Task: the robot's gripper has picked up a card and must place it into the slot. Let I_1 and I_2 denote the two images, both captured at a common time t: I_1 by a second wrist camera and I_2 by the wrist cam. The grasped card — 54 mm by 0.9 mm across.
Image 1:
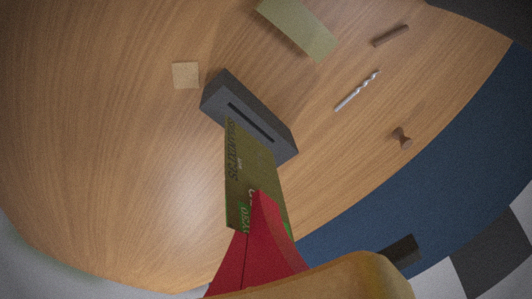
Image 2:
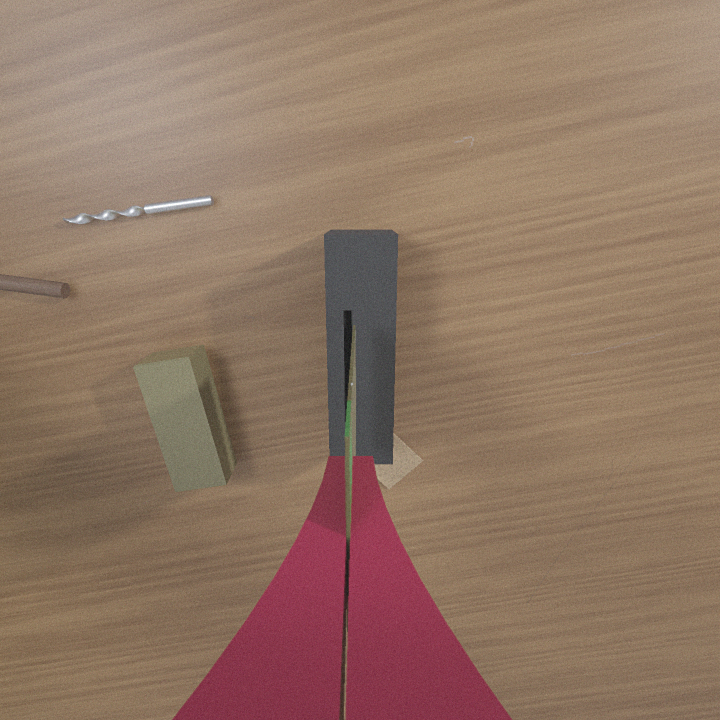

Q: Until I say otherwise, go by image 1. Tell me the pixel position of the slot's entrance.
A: [252, 124]

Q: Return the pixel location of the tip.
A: [250, 135]

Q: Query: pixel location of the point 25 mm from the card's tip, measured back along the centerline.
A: [253, 157]

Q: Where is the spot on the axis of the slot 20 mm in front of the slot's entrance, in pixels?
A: [255, 139]

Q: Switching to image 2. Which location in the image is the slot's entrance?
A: [348, 377]

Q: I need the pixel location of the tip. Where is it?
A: [354, 392]

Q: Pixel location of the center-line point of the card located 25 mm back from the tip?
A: [353, 420]

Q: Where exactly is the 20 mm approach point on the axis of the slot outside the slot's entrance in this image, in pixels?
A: [346, 396]

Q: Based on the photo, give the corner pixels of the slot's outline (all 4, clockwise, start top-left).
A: [343, 310], [351, 310], [352, 437], [345, 437]

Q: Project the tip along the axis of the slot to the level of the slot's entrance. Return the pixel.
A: [355, 379]

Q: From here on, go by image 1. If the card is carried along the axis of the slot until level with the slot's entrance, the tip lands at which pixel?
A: [249, 125]

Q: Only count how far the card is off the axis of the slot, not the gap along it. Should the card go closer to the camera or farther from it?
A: Closer

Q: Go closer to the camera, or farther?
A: Closer.

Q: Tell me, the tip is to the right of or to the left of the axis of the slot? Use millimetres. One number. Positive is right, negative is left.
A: -3.1

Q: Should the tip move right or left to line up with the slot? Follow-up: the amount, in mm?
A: 3.1 mm right
